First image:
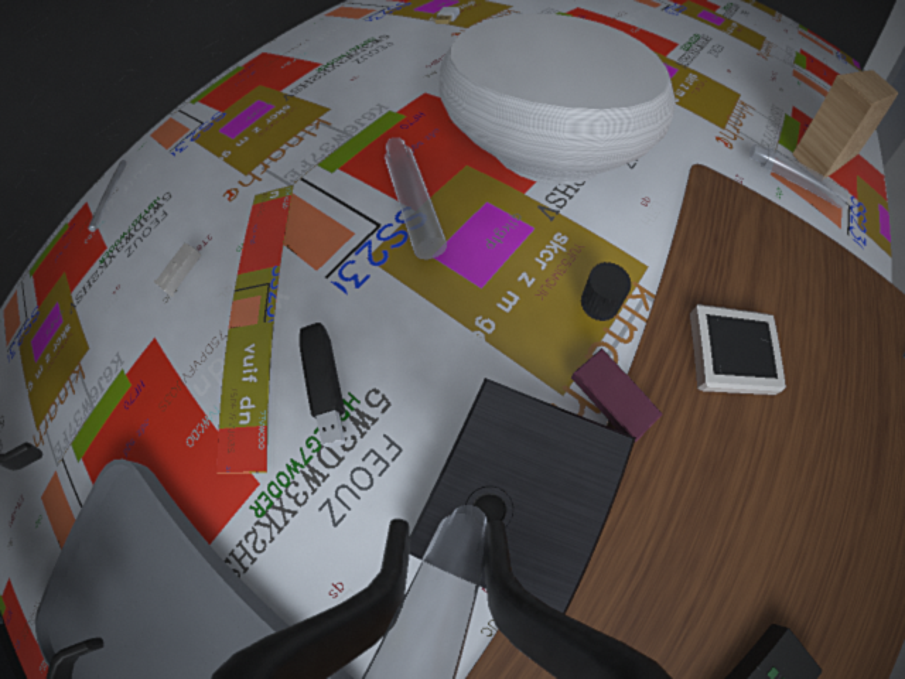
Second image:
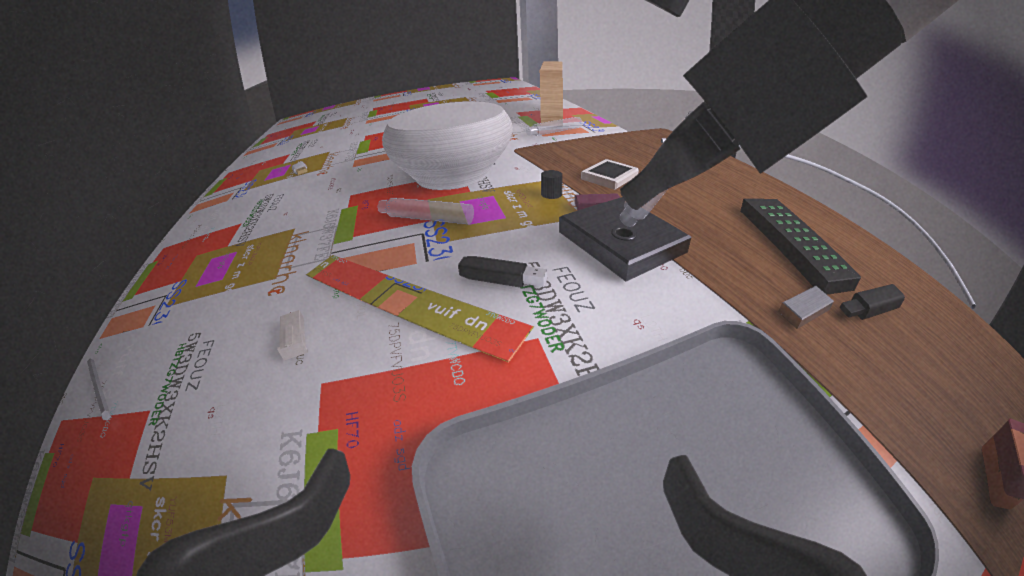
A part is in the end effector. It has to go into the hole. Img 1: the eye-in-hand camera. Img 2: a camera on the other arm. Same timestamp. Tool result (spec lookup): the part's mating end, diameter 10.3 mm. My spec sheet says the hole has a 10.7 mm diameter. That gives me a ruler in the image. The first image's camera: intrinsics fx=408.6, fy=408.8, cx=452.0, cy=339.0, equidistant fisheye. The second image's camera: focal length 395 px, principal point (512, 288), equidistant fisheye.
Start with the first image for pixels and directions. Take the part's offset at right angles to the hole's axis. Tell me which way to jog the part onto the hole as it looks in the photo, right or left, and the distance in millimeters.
Right, 5.9 millimeters
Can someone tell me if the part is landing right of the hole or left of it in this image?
It's landing left of it.
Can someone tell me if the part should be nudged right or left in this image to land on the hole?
It should be nudged right.
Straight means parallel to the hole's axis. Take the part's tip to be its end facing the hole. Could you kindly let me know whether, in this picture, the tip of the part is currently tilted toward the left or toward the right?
The tip is tilted toward the right.
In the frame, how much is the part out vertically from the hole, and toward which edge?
2.7 mm, toward the bottom edge
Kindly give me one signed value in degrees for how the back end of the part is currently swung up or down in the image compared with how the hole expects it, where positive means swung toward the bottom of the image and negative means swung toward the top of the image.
+27°
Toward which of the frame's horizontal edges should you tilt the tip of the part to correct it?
Toward the bottom edge
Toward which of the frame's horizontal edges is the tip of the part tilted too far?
Toward the top edge
